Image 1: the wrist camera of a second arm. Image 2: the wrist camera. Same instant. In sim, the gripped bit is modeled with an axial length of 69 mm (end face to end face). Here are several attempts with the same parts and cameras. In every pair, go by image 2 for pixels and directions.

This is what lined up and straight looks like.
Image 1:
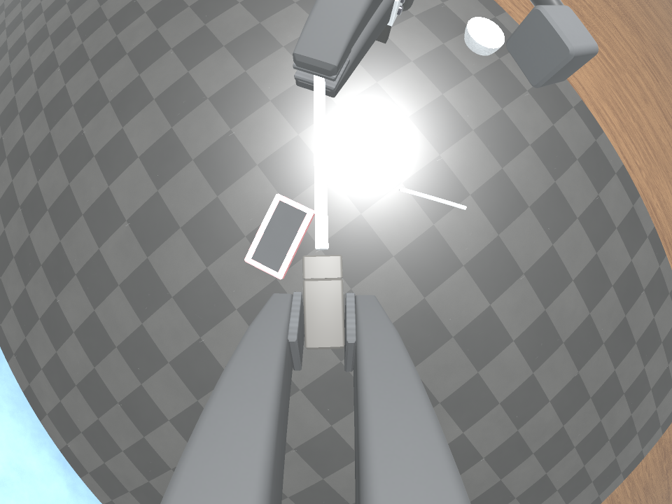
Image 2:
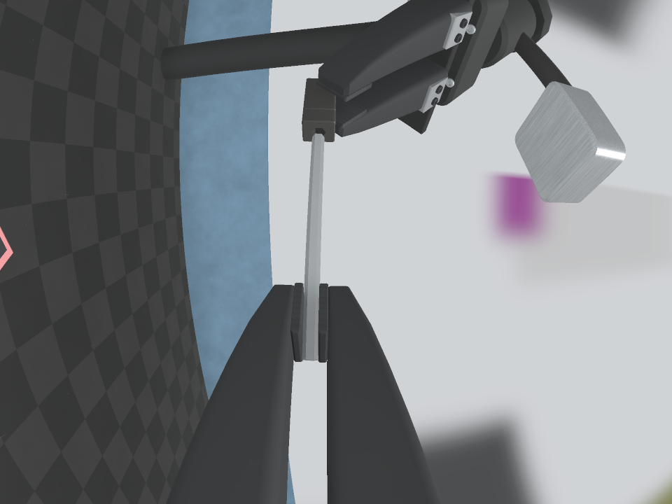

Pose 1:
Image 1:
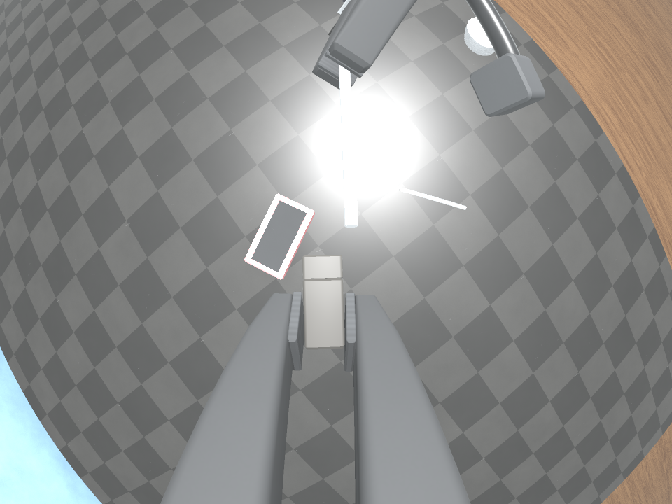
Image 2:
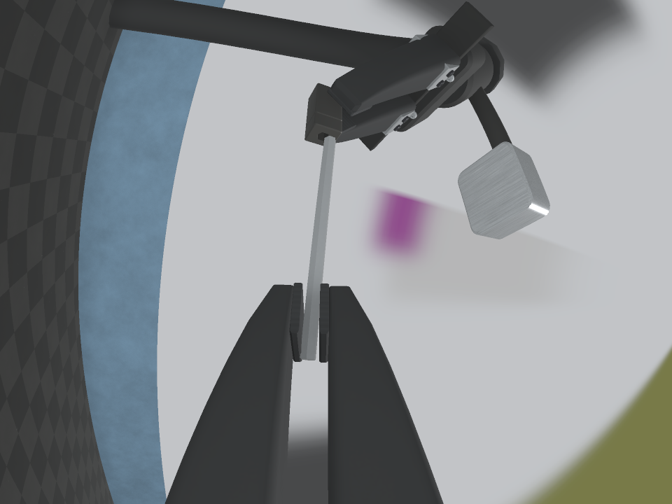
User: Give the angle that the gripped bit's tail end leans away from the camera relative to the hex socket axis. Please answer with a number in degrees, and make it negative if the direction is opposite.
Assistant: -2
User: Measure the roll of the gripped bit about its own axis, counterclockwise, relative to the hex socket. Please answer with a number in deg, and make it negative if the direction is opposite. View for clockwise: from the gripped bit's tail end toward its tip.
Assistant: 1
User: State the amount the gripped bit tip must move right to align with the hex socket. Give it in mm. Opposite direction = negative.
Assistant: -3

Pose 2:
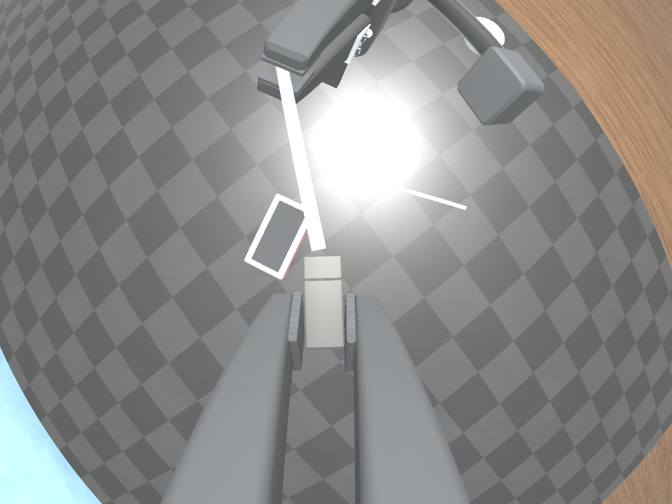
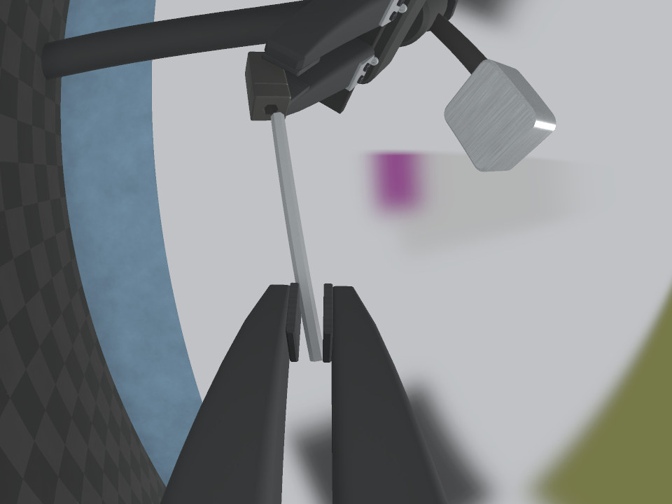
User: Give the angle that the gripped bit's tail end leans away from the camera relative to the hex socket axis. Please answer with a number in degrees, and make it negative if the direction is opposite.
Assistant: 10
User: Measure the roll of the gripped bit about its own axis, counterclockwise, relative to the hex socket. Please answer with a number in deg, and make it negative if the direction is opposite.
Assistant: 15
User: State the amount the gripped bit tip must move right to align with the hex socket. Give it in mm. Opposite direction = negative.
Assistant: -2

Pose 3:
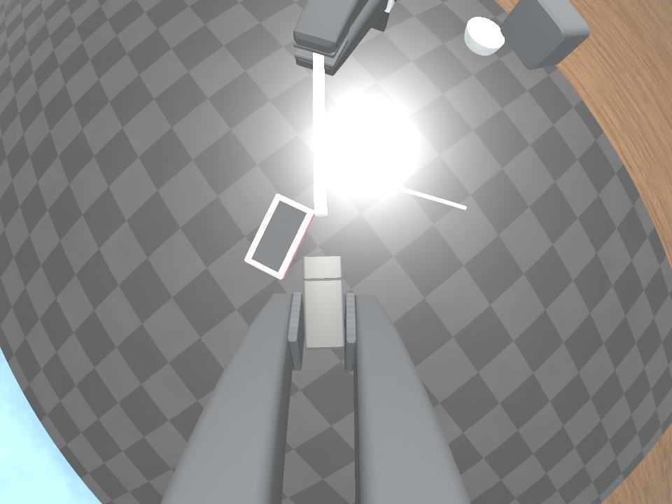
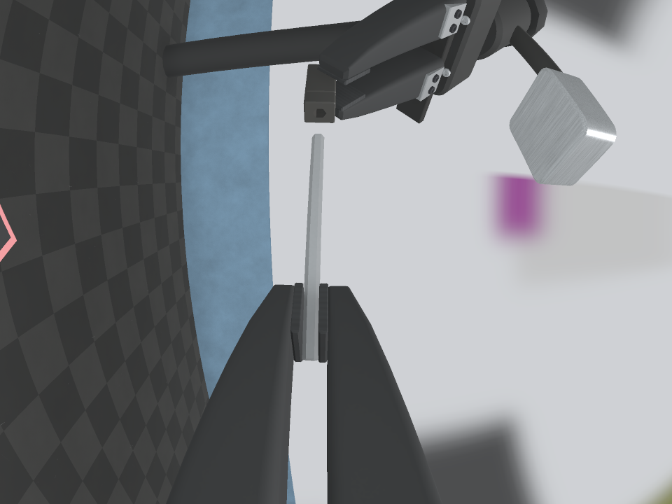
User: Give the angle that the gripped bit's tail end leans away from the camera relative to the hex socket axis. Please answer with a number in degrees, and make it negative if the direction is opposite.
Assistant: 0
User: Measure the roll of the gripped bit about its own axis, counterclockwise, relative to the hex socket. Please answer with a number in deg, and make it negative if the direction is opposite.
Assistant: 0
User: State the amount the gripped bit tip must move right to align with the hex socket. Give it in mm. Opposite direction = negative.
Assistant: 0

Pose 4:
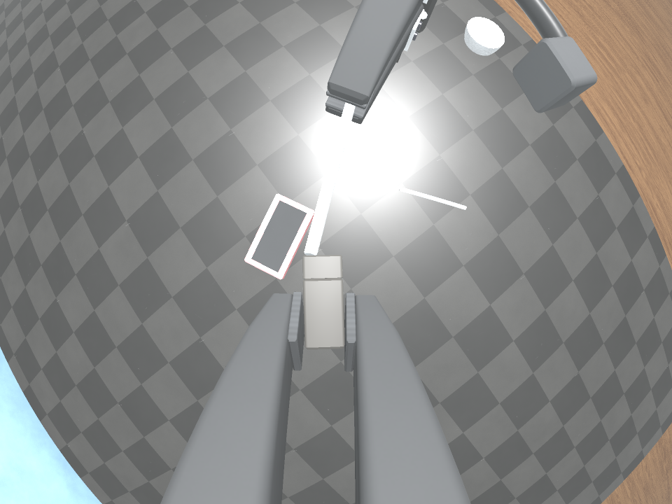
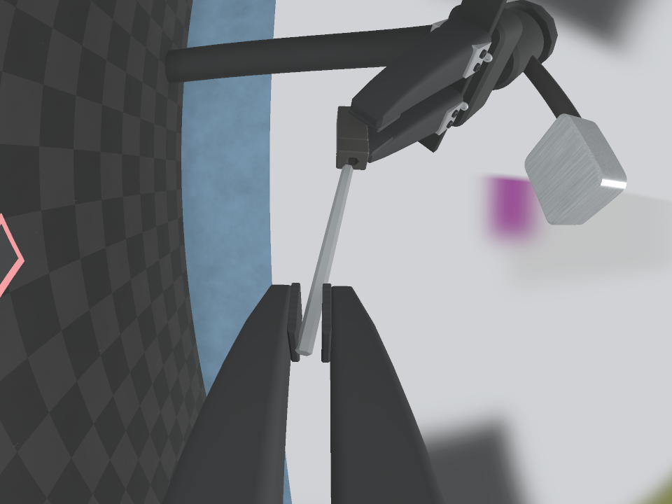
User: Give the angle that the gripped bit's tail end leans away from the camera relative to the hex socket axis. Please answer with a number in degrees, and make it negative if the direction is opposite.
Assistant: -16
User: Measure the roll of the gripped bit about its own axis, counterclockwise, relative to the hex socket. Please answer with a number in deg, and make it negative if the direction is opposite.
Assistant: -1
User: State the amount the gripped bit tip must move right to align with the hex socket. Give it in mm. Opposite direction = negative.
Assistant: 2
